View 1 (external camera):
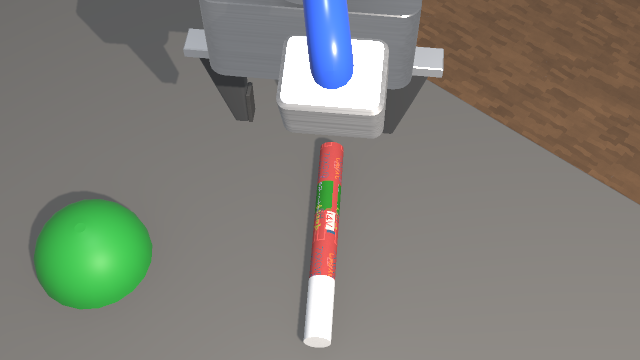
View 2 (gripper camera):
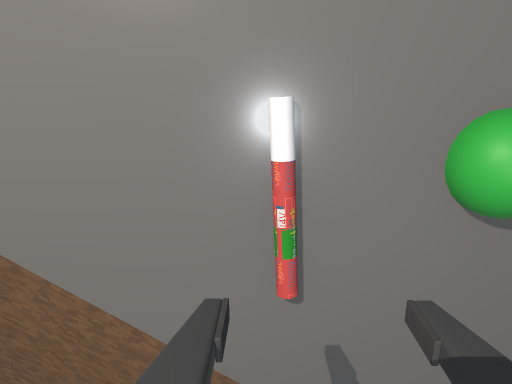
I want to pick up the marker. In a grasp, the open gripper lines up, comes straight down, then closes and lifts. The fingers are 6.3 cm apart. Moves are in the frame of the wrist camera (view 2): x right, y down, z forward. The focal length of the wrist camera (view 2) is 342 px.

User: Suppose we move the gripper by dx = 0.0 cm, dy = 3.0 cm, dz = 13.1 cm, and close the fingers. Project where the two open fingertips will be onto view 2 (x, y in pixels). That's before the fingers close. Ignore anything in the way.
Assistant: (242, 288) and (327, 289)

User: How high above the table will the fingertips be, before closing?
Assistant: 0.6 cm

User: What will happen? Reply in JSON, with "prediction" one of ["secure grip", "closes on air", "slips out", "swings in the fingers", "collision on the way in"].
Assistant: {"prediction": "secure grip"}

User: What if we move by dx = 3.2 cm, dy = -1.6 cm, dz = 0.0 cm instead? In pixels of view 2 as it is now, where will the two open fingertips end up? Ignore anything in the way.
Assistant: (318, 262) and (495, 263)

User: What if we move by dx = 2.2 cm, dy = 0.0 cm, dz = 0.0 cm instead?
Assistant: (290, 308) and (467, 309)

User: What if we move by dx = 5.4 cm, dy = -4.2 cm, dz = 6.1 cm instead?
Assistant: (338, 192) and (457, 192)

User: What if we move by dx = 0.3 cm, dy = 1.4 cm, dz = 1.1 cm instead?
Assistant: (239, 334) and (401, 336)

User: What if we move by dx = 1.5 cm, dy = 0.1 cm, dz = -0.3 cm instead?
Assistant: (272, 313) and (453, 315)

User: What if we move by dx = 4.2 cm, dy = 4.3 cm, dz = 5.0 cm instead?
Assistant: (318, 358) and (443, 360)
